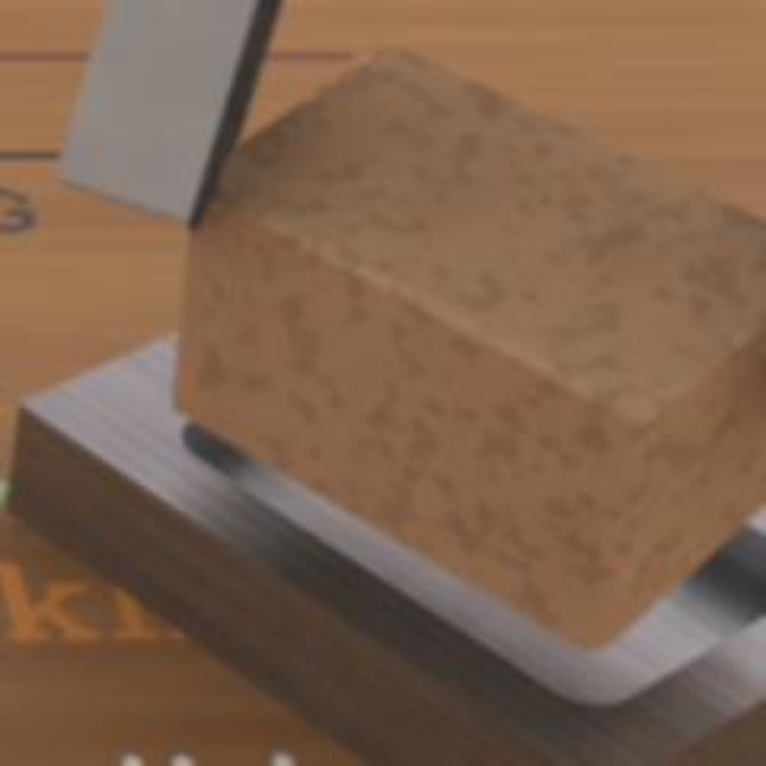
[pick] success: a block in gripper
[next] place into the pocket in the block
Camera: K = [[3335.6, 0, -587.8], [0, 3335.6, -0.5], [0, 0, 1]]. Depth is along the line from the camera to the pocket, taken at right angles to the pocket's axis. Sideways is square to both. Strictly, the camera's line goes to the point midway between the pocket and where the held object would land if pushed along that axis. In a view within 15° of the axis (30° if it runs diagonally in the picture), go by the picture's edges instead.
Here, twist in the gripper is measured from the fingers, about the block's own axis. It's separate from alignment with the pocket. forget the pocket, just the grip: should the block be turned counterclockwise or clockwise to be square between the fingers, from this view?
counterclockwise
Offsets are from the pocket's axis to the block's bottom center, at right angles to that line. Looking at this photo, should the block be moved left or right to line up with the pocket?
It should be moved right.
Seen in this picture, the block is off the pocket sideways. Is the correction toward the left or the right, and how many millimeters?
Toward the right, 2.5 mm
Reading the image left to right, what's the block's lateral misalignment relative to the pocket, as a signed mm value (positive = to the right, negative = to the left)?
-2.5 mm
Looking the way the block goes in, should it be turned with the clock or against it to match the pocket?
With it
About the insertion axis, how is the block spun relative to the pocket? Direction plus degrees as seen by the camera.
CCW 6°
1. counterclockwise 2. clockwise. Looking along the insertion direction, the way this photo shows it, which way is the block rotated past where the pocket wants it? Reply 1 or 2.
1
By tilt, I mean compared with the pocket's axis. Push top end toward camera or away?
away
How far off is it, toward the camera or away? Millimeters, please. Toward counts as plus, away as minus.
+4.1 mm
